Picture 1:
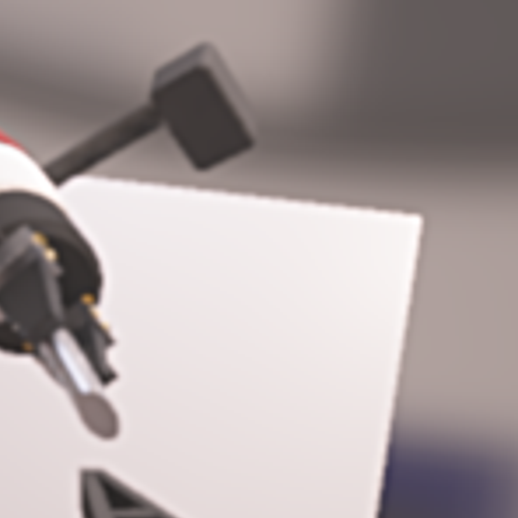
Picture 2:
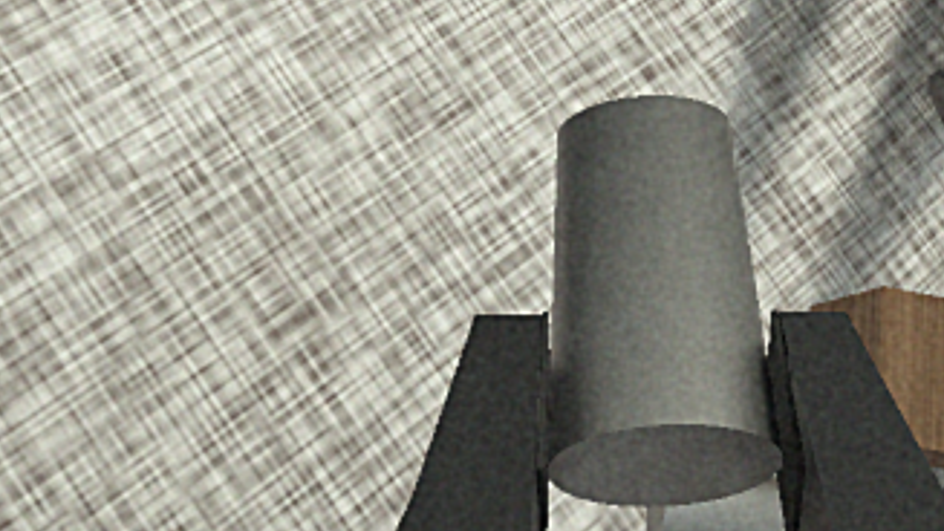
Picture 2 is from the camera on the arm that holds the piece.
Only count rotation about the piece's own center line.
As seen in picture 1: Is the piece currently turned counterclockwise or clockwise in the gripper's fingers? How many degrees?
Clockwise, 5.0 deg
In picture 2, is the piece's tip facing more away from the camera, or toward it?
Away
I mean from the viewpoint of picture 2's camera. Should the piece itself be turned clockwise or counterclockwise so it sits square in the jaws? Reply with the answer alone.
Clockwise
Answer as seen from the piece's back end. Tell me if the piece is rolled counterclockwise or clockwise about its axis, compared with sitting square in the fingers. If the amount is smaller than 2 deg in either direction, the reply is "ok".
Counterclockwise
